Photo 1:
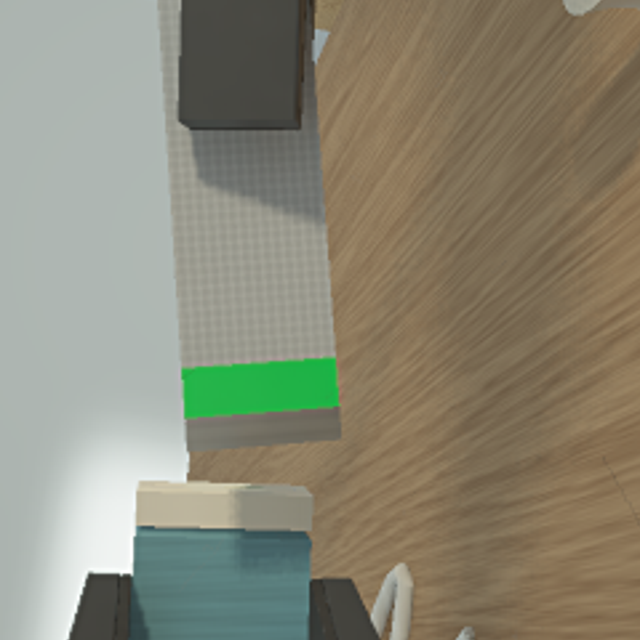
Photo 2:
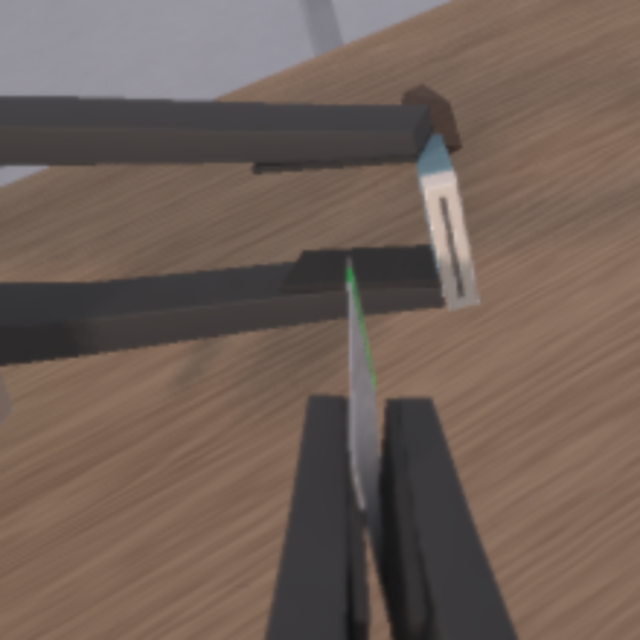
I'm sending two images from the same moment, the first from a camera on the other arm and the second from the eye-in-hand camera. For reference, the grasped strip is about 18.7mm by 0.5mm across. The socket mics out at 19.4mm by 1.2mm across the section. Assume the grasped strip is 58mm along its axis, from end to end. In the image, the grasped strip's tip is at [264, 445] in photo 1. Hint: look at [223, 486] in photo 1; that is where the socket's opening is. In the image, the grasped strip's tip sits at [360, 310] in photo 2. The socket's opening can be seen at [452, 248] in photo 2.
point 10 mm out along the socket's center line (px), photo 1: [227, 414]
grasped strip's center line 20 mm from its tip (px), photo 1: [253, 279]
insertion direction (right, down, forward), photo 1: [-0.05, 1.00, -0.06]
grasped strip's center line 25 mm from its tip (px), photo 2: [364, 388]
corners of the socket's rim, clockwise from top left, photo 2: [439, 198], [446, 197], [465, 297], [459, 298]
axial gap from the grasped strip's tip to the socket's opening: 8.4 mm
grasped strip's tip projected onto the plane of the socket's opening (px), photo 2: [358, 284]
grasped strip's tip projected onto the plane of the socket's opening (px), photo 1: [261, 516]
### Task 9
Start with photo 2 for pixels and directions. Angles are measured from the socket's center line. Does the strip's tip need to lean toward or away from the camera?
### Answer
It needs to lean toward the camera.
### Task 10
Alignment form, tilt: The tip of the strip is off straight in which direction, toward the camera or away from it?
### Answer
The tip is off straight by 7° away from the camera.
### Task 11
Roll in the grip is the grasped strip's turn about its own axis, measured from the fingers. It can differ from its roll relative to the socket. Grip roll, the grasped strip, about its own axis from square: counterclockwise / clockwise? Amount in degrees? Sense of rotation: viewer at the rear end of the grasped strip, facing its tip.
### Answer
15° counterclockwise
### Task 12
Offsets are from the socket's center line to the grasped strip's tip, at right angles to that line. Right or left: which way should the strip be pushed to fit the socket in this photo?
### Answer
It should be pushed to the right.
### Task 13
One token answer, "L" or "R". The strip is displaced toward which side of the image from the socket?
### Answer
L
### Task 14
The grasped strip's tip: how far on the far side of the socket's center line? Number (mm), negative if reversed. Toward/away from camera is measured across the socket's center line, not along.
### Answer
3.4
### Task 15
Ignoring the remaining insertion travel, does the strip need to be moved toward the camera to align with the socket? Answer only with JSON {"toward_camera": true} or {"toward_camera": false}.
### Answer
{"toward_camera": true}
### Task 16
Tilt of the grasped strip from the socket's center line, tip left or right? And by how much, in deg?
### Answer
0°
